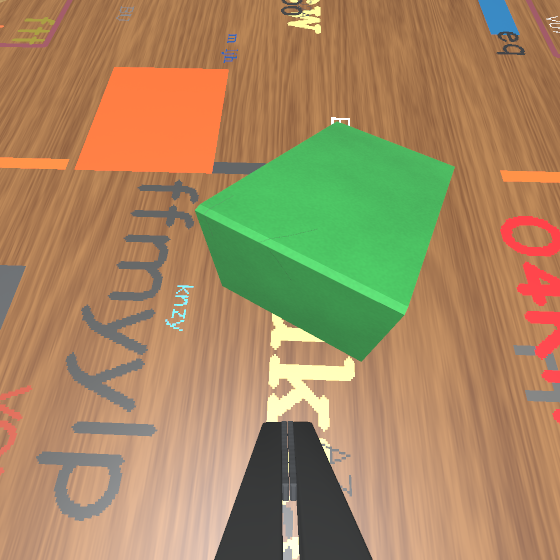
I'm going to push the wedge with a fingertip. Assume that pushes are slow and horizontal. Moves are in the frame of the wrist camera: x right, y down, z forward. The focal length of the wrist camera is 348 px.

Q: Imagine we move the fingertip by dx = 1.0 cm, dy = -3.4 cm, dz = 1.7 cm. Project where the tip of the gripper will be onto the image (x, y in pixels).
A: [321, 288]

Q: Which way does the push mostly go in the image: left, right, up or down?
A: up

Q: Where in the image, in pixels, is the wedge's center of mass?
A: [337, 226]

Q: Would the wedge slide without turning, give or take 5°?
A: Yes.
